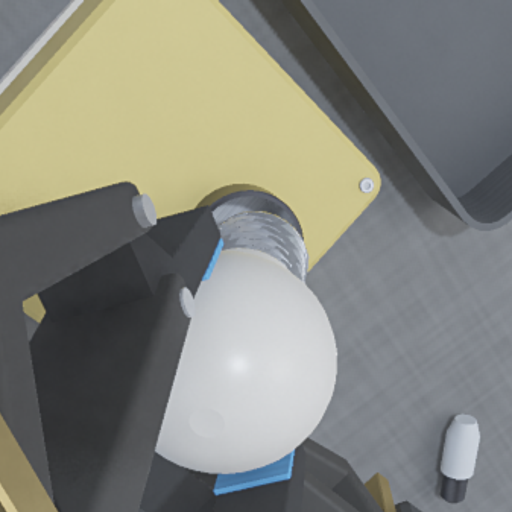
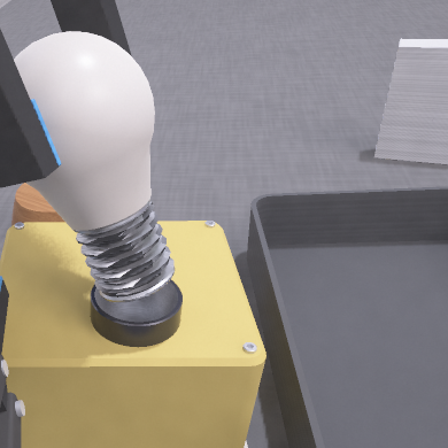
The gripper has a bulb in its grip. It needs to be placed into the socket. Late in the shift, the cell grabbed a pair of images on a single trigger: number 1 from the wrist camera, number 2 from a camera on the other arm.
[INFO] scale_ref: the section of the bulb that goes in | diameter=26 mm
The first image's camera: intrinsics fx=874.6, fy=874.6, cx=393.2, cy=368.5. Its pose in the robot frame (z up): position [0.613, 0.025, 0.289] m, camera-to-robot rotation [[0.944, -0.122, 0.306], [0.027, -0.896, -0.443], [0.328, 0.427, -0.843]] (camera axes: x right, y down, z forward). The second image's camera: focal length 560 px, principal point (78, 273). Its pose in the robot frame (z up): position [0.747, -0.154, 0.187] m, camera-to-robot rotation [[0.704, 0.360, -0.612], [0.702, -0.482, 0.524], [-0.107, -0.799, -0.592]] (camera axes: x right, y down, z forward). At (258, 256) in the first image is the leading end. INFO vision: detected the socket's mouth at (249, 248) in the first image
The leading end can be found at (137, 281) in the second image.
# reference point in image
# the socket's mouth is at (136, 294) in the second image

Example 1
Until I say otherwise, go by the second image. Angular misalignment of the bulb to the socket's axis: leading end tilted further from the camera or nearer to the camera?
Nearer
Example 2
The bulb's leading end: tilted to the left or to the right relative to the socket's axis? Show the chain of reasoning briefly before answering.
Leading end at (137, 281)
50 mm back along its center line: (79, 133)
If it were straight, that would be at (144, 130)
The difference has a component of 66.5 px to the left
At about 3.67 px/mm, that's 66.5 / 3.67 = 18.1 mm
Its back end leans asin(18.1 / 50) = 21° that way, so its leading end points to the right
Answer: Right
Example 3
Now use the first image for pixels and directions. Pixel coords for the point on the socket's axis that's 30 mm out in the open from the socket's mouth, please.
(281, 280)
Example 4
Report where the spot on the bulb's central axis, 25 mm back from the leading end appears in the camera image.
(245, 299)
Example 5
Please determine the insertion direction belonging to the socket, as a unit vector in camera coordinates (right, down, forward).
[-0.38, -0.37, 0.85]
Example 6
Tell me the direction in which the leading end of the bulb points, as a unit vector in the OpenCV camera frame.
[-0.01, -0.50, 0.87]
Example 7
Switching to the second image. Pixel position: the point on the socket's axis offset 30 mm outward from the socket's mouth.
(139, 214)
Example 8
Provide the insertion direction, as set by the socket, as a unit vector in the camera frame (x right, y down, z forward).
[0.02, 0.80, 0.60]
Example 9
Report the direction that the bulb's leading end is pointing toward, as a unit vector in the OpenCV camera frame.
[0.37, 0.84, 0.40]
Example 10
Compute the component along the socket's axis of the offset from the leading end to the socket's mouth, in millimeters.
6.2
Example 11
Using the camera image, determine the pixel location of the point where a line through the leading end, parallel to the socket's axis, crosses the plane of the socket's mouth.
(136, 296)
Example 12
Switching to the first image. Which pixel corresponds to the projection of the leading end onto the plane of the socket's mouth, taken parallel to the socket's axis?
(252, 250)
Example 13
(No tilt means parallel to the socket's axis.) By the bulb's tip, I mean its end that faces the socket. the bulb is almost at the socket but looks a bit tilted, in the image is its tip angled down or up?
its tip is angled up.
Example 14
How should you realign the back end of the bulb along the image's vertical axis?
Tilt it up
